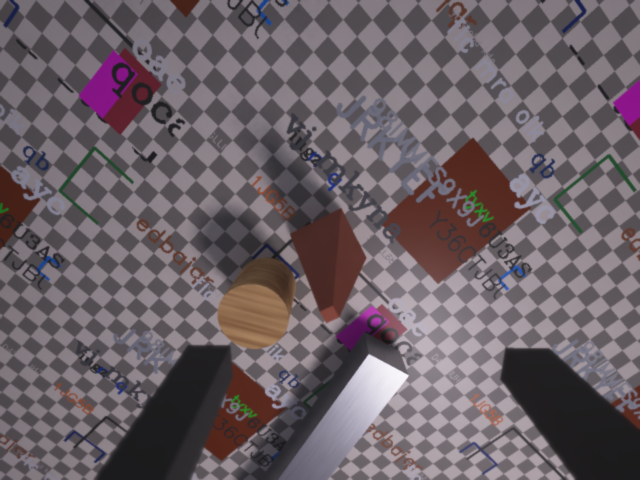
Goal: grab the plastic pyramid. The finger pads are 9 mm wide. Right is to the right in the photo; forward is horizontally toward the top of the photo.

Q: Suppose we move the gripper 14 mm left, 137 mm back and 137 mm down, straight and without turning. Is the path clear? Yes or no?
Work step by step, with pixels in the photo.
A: Path of the gripper's tip: (365, 359) to (320, 407)
Height above the table: 157 mm to 21 mm
After 182 mm, a finger hits the solid steel bar at (370, 403).
Answer: No

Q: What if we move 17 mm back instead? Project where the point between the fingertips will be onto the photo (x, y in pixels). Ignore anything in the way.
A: (363, 415)

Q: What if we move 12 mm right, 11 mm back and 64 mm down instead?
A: (375, 293)

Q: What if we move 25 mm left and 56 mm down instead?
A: (290, 277)

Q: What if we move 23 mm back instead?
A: (362, 432)
